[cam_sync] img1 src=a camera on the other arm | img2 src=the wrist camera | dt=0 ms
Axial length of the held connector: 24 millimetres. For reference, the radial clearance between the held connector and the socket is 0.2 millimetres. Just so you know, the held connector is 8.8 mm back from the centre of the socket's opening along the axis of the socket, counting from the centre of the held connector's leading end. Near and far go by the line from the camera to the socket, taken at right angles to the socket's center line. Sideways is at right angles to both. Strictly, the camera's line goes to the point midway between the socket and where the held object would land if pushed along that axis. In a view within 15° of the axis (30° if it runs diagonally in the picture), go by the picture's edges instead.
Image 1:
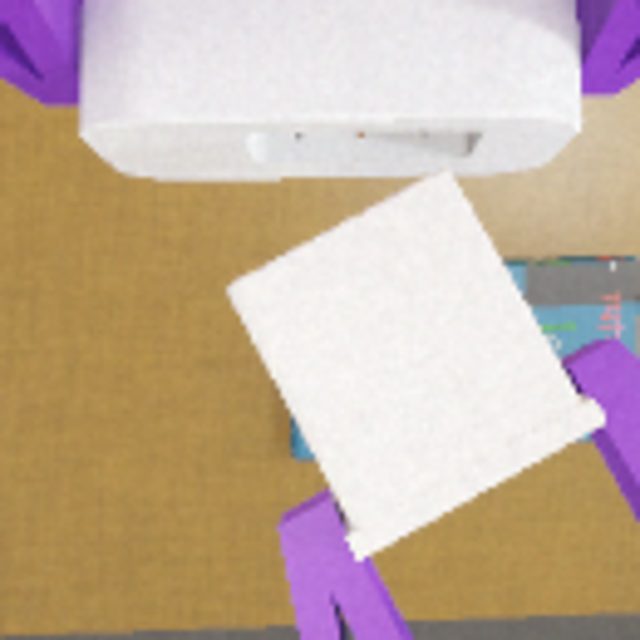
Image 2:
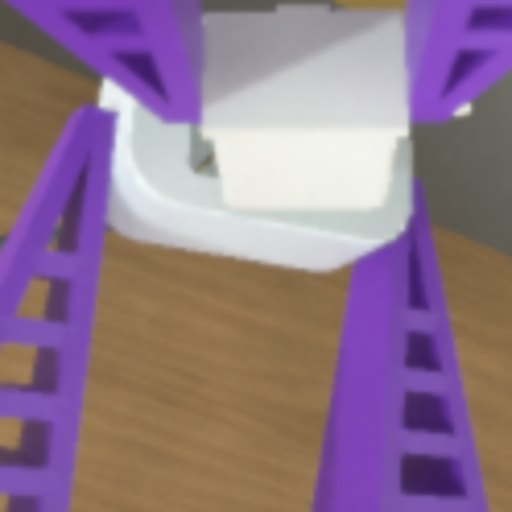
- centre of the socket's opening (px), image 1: x=362, y=147
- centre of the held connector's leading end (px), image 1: x=337, y=234
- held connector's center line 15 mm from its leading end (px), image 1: x=421, y=386
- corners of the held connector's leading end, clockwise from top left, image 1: x=223, y=287, x=448, y=164, x=436, y=187, x=240, y=295
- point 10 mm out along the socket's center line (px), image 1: x=364, y=253
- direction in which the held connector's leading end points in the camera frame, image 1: [-0.48, -0.87, 0.13]
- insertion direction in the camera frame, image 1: [-0.01, -0.99, 0.15]
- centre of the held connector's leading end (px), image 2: x=305, y=158
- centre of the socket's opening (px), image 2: x=261, y=138
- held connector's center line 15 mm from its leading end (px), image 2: x=304, y=106
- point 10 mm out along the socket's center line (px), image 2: x=293, y=111
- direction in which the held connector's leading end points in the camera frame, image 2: [0.02, 0.39, 0.92]
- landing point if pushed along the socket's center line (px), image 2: x=276, y=179
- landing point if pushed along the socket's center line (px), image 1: x=335, y=135
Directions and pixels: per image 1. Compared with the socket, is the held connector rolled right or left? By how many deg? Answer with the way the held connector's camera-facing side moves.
1° left
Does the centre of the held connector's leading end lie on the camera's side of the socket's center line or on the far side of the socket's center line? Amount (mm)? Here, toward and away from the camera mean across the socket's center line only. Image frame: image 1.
6 mm to the camera's side
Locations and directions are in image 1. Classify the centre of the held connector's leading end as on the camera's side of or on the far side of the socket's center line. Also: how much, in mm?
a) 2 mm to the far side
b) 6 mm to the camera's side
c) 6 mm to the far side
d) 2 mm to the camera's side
b
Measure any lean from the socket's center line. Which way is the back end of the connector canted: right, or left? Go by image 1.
It's canted right.
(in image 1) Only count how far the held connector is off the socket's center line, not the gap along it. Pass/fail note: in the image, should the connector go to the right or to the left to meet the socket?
To the right
